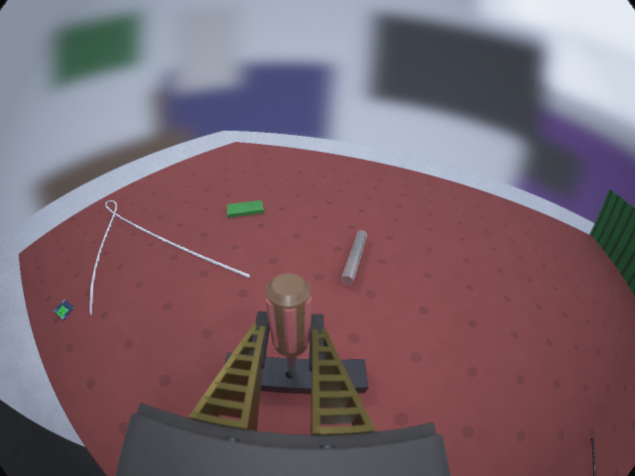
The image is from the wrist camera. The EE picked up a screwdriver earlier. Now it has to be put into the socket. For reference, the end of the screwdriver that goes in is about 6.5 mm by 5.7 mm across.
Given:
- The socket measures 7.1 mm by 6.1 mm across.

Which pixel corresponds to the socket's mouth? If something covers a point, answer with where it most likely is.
[289, 374]
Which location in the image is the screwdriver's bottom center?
[292, 373]
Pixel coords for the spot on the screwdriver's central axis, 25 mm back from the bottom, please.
[291, 359]
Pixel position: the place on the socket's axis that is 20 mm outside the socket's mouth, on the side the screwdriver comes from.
[288, 363]
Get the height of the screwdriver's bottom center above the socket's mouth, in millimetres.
1
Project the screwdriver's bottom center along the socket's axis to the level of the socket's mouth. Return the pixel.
[292, 374]
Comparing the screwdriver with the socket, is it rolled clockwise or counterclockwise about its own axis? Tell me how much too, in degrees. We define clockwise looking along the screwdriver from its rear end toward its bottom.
Hard to tell from this view: somewhere between 25 deg clockwise and 6 deg counterclockwise. A closer look or another angle would help.
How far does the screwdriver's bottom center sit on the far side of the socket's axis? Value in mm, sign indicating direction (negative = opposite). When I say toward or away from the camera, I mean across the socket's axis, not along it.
0
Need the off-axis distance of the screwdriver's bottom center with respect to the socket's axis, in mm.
3
